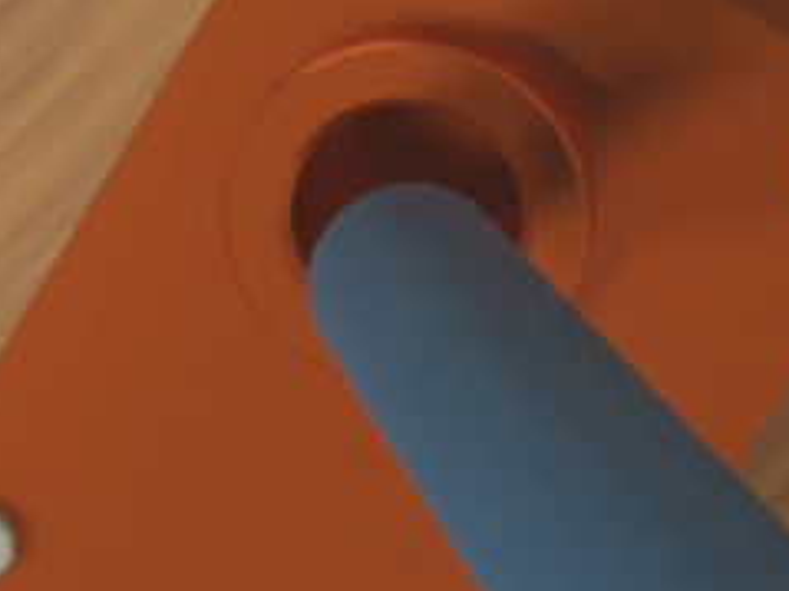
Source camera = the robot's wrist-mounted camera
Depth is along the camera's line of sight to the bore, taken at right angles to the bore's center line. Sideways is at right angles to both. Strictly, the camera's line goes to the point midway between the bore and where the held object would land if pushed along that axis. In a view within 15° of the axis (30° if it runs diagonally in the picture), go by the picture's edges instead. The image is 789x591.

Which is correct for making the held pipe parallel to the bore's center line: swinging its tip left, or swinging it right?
Right
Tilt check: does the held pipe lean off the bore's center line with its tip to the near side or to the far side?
Far side
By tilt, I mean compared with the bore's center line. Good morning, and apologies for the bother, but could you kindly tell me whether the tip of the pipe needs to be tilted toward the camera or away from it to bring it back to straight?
Toward
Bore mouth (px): [405, 219]
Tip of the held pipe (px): [407, 280]
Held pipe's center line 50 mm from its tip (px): [611, 539]
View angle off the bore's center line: 20 deg
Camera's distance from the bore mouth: 20.5 cm
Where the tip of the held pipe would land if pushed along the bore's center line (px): [437, 221]
